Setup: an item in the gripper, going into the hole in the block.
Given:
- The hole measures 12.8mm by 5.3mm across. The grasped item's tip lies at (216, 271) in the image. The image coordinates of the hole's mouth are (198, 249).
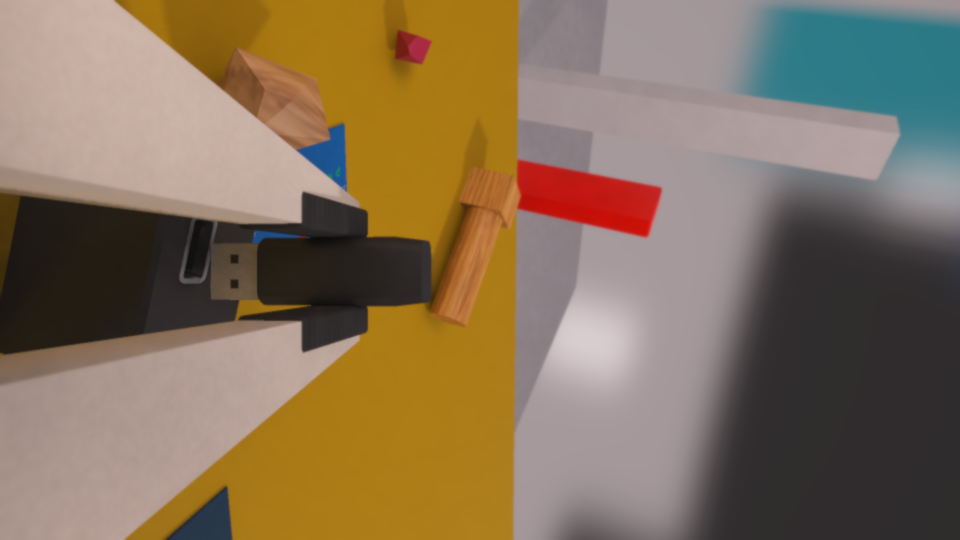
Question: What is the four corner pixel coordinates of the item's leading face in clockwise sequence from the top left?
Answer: (209, 243), (222, 244), (222, 298), (209, 299)

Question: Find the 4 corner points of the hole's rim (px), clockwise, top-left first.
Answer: (195, 219), (214, 221), (201, 278), (182, 278)

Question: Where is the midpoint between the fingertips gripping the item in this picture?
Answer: (341, 271)

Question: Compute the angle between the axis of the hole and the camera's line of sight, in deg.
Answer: 47

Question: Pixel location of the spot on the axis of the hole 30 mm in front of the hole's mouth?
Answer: (316, 284)

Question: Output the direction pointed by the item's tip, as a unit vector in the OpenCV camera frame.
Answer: [-0.99, 0.00, 0.15]

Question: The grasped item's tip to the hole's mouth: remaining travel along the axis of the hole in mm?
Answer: 3.0 mm

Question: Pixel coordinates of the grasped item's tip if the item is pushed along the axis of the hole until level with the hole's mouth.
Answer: (205, 268)

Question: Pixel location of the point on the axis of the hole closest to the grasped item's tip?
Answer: (209, 252)

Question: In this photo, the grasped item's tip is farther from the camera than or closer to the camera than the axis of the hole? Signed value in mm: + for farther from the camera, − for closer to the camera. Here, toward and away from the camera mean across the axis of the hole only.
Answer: 3.7

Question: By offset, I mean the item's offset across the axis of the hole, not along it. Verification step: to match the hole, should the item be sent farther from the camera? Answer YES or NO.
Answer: NO

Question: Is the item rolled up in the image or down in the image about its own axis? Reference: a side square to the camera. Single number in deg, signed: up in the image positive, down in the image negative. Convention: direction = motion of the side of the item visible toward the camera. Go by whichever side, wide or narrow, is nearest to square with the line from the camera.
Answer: 0

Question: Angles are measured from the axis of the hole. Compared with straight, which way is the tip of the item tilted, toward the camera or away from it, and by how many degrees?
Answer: Toward the camera, 7°

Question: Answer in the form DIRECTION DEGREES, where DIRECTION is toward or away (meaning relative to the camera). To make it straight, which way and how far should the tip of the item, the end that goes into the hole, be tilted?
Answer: away 7

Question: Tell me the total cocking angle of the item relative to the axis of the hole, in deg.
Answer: 17
